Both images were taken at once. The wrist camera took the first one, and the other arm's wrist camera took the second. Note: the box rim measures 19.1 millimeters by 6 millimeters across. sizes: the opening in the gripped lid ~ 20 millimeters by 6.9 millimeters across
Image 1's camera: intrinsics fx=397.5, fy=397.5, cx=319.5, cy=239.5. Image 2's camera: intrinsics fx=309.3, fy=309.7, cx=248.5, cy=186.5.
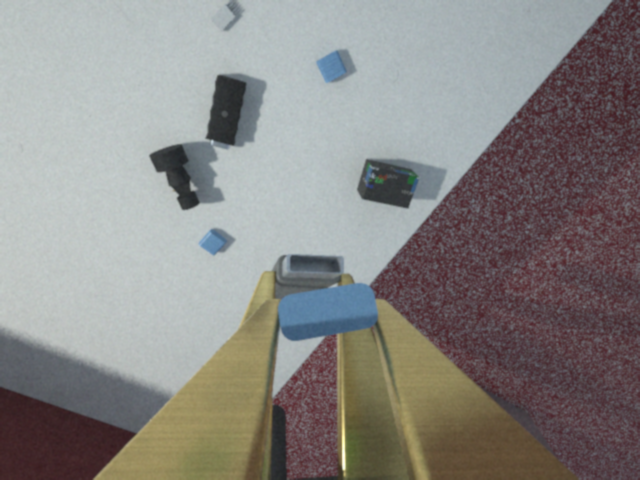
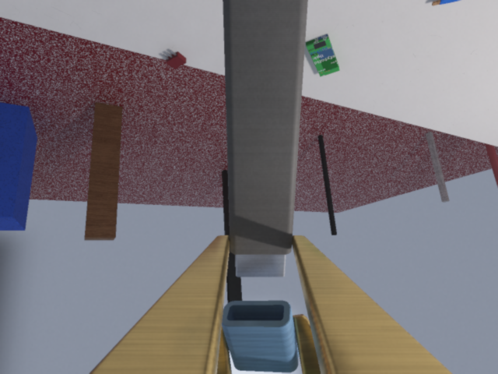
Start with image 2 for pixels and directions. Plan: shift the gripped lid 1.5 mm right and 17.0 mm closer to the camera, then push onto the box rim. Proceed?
No. That move goes the wrong way. Swing the gripped lid's back end 10 degrees left, pivoting on its leading end. Twist it 10 degrees clockwise, as seen from its back end. Shift the gripped lid 1.5 mm right and 17.0 mm farther from the camera. Then push it straight on.

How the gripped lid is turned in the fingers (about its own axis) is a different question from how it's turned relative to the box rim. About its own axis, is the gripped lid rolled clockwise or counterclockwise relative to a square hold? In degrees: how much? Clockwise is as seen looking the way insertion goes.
10 degrees counterclockwise
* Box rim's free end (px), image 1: [315, 263]
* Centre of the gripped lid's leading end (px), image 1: [324, 316]
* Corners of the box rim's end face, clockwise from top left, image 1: [286, 253], [343, 256], [344, 274], [286, 272]
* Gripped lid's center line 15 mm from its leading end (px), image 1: [326, 313]
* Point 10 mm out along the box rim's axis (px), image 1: [322, 258]
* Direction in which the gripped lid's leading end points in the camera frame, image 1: [-0.02, 0.24, 0.97]
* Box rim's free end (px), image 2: [260, 271]
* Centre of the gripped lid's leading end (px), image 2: [255, 312]
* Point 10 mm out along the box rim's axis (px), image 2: [259, 291]
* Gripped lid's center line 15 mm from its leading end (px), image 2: [262, 342]
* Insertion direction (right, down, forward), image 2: [0.00, -0.92, -0.40]
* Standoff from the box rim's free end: 4.0 mm
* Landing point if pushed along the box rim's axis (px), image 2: [255, 303]
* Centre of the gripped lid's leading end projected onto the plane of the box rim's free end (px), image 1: [322, 317]

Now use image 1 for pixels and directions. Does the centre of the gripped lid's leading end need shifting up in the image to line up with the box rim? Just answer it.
Yes

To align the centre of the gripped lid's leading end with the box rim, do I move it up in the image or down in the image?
Up

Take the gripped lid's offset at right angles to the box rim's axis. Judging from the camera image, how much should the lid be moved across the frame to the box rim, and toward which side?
2.1 mm toward the left

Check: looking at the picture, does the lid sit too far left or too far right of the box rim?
Too far right

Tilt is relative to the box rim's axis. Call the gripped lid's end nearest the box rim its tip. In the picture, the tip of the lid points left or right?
right
